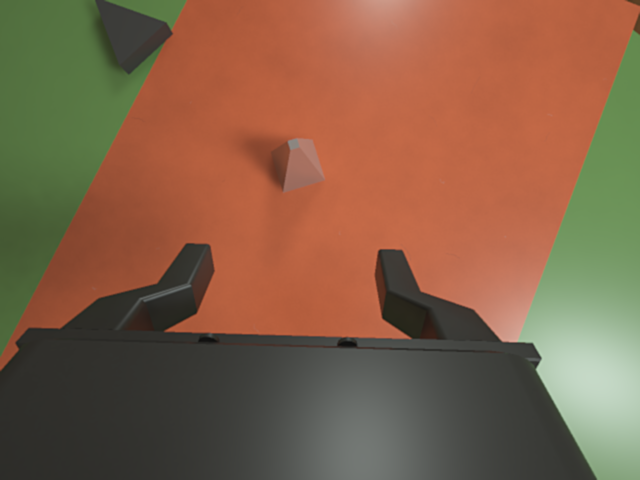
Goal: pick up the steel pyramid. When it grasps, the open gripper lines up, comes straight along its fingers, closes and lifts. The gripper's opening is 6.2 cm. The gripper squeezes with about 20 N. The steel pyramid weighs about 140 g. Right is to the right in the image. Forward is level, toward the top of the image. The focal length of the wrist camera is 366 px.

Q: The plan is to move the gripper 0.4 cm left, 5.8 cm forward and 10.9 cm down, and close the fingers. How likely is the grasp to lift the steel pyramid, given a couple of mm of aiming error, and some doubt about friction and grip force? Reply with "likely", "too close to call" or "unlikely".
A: unlikely

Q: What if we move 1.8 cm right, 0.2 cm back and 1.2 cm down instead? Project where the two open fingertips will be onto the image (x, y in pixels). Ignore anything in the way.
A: [264, 265] and [415, 270]

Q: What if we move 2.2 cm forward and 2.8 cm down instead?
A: [231, 215] and [365, 219]

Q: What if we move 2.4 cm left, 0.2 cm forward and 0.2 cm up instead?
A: [147, 252] and [313, 257]

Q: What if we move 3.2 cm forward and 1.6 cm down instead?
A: [225, 186] and [369, 190]

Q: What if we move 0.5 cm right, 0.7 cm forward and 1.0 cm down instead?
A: [233, 242] and [385, 246]

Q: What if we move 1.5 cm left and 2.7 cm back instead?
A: [169, 330] and [335, 335]

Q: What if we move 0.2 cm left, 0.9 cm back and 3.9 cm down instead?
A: [230, 283] and [358, 286]

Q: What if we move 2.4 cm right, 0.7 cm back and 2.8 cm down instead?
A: [283, 278] and [420, 282]
